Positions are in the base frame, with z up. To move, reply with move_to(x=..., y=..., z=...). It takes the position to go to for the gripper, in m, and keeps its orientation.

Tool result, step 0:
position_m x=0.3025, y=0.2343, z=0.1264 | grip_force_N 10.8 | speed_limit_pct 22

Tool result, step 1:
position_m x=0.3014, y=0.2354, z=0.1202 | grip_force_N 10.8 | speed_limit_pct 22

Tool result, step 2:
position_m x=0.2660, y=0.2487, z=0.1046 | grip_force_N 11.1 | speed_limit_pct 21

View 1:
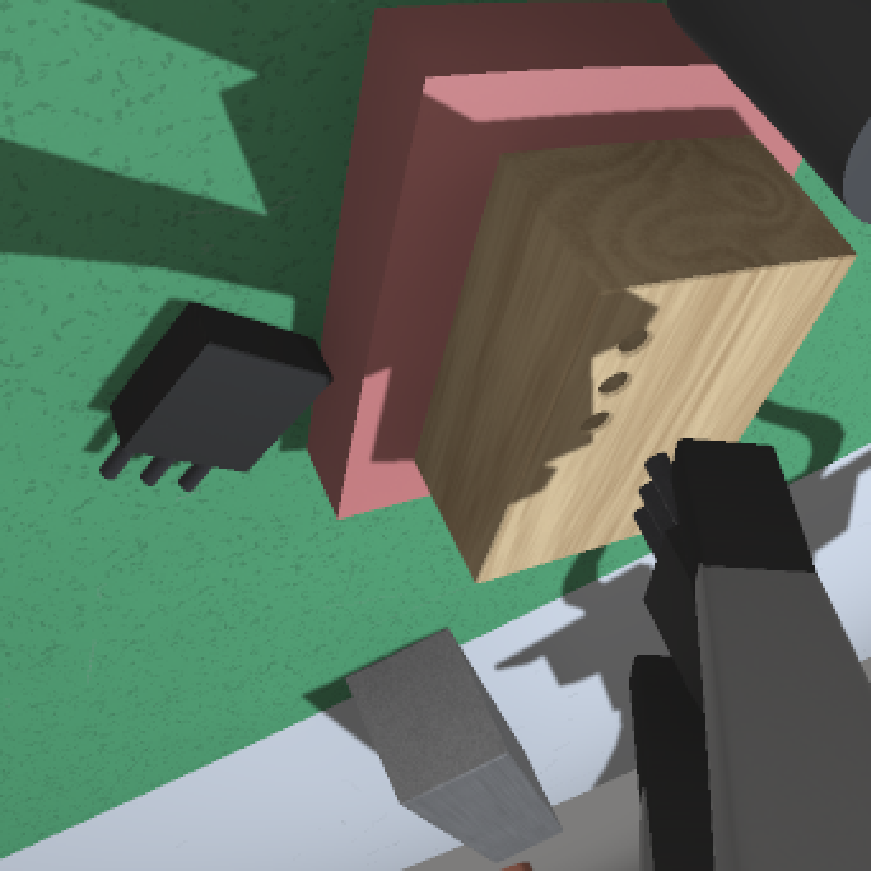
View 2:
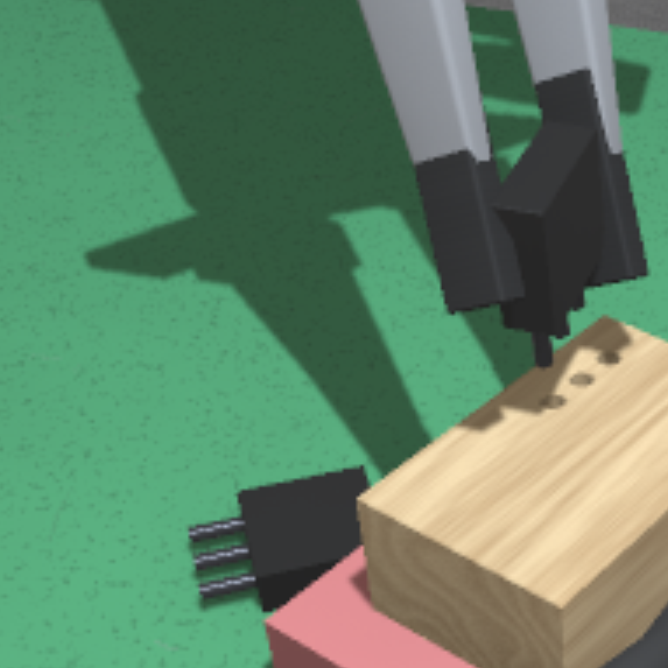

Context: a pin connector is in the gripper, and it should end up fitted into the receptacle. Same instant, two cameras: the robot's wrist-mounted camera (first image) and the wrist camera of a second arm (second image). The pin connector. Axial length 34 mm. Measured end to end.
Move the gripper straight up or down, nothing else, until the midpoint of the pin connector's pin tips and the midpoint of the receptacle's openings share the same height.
move_to(x=0.2660, y=0.2487, z=0.0919)
